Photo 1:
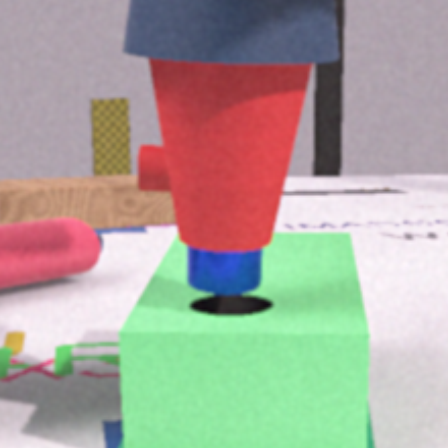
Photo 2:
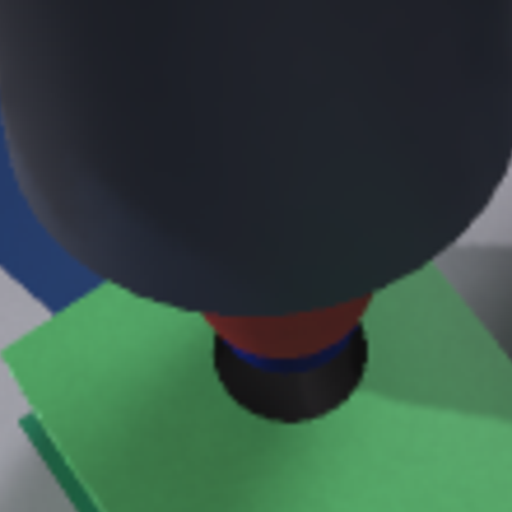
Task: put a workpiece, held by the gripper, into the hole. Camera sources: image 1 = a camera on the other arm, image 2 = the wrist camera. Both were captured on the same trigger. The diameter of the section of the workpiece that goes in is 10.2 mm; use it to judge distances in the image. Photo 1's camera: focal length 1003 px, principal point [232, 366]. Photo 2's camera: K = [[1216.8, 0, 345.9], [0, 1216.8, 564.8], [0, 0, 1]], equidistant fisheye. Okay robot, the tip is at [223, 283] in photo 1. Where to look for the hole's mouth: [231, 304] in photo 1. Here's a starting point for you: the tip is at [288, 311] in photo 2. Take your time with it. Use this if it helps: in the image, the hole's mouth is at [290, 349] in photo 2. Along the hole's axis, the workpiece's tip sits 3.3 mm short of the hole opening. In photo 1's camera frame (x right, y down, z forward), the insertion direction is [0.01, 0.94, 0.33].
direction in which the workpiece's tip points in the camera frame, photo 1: [-0.03, 0.93, 0.37]
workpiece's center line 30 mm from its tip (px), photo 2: [260, 75]
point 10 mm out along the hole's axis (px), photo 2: [292, 294]
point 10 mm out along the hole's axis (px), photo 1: [230, 232]
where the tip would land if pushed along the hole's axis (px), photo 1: [224, 307]

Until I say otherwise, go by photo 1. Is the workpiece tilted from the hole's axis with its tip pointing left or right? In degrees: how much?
left, 2°

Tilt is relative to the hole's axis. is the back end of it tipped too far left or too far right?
right
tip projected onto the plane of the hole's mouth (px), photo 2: [288, 328]

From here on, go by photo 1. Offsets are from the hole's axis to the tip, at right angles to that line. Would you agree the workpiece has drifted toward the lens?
Yes

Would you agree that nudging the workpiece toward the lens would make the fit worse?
Yes

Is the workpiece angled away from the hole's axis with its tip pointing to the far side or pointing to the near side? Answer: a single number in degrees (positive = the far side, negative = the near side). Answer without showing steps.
2
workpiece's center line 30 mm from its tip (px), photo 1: [230, 49]
